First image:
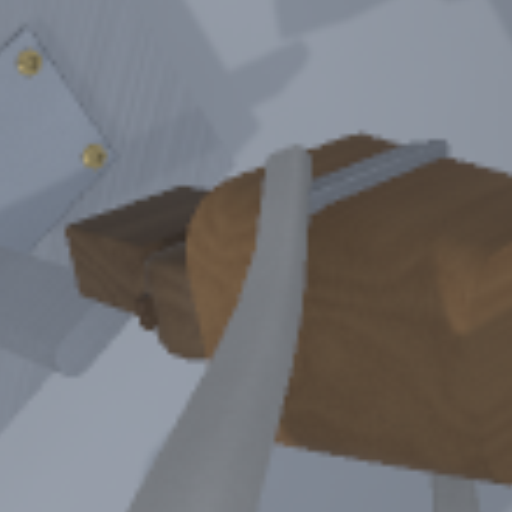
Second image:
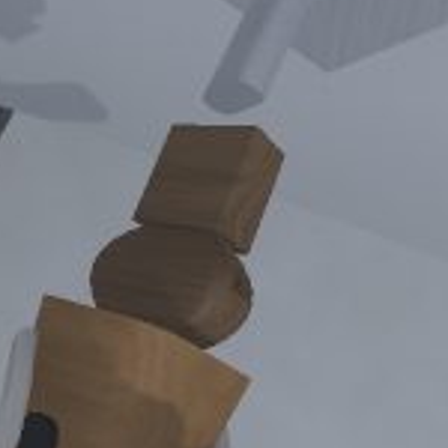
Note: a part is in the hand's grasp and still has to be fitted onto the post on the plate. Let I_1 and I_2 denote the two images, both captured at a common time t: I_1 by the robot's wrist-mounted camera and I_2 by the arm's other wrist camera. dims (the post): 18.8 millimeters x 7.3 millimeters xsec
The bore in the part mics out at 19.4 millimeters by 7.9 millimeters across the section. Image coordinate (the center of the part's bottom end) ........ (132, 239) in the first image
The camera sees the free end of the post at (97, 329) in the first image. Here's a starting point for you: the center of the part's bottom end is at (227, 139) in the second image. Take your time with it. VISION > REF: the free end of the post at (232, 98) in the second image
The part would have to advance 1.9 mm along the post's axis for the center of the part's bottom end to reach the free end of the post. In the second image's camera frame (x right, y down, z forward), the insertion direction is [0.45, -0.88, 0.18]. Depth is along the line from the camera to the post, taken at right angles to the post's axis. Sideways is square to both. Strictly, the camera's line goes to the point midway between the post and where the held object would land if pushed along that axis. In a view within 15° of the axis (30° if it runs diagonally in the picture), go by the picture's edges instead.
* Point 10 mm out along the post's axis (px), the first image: (133, 342)
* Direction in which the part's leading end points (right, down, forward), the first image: [-0.68, -0.01, 0.73]
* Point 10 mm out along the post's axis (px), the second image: (210, 142)
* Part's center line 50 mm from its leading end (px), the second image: (136, 362)
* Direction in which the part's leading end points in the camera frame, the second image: [0.39, -0.90, 0.22]
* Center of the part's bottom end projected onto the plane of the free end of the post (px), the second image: (231, 131)
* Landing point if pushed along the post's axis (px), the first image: (125, 237)
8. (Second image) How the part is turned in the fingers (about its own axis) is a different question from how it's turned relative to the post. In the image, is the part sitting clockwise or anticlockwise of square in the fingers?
clockwise
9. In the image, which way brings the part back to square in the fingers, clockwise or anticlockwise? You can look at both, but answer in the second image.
anticlockwise
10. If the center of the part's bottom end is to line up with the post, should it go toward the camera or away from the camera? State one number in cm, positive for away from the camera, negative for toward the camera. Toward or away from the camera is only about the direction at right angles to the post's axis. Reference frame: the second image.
-1.54
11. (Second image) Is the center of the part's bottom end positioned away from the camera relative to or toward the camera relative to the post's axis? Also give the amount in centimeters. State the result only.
Away, 1.54 cm
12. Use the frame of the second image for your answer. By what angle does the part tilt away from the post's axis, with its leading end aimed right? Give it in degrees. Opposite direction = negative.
-4
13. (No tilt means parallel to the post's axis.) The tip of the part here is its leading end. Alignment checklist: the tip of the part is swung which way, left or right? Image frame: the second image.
left
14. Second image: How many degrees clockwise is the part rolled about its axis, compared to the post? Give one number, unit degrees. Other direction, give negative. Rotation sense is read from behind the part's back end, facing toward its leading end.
26
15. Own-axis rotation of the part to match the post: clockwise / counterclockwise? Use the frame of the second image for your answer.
Counterclockwise
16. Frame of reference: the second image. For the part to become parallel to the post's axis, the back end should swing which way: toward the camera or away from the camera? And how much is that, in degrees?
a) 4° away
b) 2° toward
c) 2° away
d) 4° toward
c
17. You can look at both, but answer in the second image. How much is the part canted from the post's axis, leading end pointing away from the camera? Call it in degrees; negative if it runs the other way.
2
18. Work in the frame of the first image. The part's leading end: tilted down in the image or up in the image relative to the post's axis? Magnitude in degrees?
Up, 1°
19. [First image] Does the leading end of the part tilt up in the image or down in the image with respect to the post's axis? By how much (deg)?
Up, 1°
